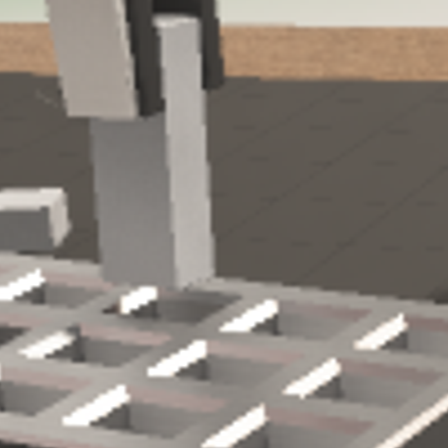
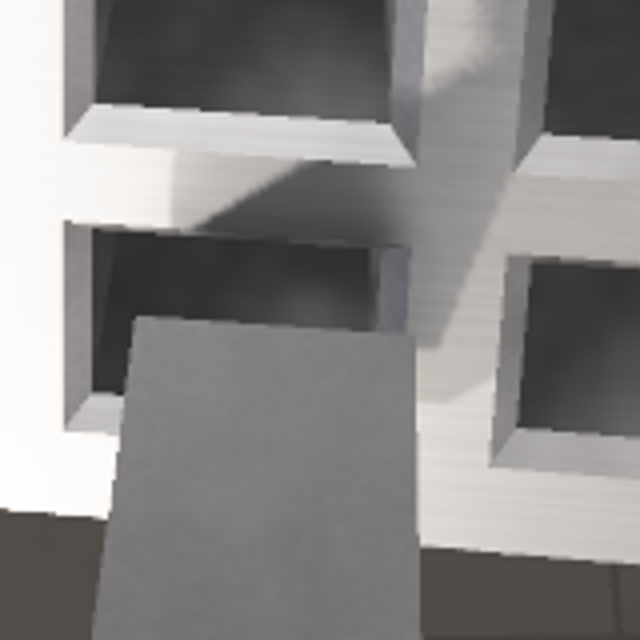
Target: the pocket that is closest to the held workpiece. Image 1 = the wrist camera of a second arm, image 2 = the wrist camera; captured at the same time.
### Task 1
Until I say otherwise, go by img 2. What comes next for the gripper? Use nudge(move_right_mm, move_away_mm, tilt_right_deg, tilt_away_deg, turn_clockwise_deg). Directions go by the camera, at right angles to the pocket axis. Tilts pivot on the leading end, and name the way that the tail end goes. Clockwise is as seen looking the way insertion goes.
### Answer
nudge(-2.5, 0.0, 0, -5, 1)
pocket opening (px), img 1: (173, 303)
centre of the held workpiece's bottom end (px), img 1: (158, 279)
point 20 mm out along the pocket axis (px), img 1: (158, 187)
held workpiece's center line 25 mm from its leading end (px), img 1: (147, 129)
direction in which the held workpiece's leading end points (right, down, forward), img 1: [0.02, 0.96, 0.29]
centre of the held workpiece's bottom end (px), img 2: (273, 392)
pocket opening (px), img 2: (232, 341)
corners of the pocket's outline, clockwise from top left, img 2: (89, 245), (381, 267), (371, 435), (88, 411)
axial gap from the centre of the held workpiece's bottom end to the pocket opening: 3.9 mm
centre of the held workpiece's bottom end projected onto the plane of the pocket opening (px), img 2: (275, 345)
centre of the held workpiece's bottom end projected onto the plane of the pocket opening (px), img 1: (161, 302)
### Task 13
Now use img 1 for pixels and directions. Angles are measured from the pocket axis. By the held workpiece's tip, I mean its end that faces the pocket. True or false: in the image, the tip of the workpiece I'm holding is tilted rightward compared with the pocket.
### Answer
False
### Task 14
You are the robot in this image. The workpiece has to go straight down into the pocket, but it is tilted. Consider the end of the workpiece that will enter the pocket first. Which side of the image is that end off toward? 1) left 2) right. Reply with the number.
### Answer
1
